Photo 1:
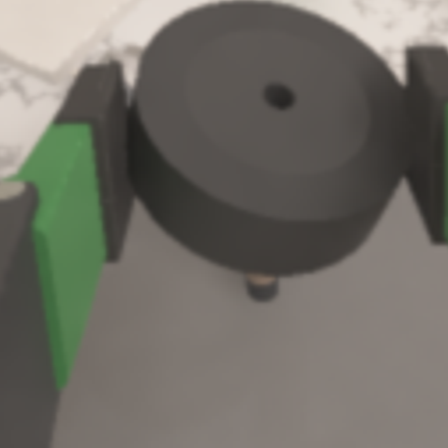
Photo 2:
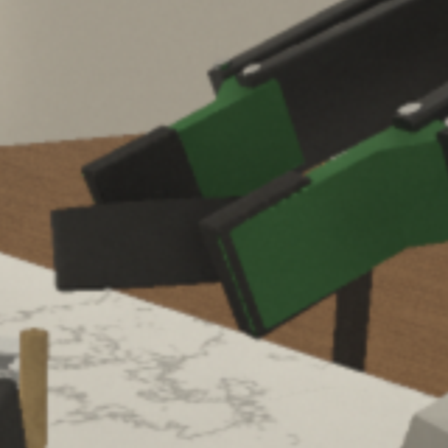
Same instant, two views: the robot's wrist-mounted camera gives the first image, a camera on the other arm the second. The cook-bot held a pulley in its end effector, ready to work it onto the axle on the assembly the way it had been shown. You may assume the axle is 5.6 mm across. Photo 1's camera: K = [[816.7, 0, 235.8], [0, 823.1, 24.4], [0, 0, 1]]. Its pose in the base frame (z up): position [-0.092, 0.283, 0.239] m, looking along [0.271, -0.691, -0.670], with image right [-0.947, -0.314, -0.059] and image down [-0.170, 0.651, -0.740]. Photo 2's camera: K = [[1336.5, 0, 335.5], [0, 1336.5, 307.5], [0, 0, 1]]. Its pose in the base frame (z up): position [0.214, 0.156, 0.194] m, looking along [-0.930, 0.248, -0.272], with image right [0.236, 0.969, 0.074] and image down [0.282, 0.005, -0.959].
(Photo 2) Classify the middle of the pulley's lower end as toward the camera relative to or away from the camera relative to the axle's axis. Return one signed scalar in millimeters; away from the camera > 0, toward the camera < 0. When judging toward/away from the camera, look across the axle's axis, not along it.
14

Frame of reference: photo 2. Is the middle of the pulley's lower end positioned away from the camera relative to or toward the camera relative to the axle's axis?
away

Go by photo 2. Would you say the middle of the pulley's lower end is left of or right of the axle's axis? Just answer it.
right

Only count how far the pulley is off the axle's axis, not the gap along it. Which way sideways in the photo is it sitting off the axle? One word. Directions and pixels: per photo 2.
right

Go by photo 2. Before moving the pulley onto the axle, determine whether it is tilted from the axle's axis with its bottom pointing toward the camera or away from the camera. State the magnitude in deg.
toward, 15°

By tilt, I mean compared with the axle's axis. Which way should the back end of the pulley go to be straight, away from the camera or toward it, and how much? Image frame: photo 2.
Toward the camera, 15 degrees.

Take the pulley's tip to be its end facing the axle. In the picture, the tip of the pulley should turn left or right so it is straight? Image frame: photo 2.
left

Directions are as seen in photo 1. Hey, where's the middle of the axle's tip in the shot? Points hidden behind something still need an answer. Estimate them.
(246, 64)

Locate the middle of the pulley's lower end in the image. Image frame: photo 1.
(256, 157)

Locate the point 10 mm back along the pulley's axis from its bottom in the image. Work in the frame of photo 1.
(269, 122)

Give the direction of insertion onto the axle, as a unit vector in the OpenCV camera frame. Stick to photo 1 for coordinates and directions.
[0.06, 0.74, 0.67]

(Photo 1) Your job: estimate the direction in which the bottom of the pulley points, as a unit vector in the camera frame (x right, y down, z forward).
[-0.21, 0.72, 0.66]

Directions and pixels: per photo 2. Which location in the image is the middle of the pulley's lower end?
(173, 284)

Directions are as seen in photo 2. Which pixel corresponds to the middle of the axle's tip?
(34, 332)

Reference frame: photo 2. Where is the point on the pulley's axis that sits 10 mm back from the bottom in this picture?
(170, 237)

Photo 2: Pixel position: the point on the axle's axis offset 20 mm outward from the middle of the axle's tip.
(35, 234)

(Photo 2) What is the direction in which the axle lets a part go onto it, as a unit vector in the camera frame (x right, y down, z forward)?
[-0.07, 0.96, 0.27]

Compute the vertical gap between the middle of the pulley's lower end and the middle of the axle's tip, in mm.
7 mm

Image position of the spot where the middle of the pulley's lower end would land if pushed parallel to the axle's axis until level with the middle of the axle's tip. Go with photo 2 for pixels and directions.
(172, 316)

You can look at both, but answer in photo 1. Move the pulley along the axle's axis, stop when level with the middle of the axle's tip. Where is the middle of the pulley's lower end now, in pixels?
(258, 180)

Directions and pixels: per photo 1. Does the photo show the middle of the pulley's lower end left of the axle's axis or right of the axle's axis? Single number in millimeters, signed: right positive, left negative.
1
